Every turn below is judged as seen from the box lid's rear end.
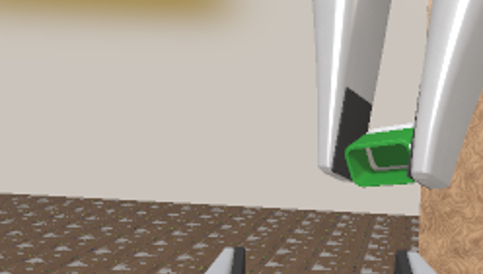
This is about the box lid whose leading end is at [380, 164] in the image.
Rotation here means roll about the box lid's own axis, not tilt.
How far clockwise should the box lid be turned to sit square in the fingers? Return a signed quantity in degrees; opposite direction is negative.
-8
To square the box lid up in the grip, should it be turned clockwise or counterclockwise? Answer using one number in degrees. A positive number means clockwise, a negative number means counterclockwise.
-8
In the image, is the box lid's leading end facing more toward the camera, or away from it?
Toward
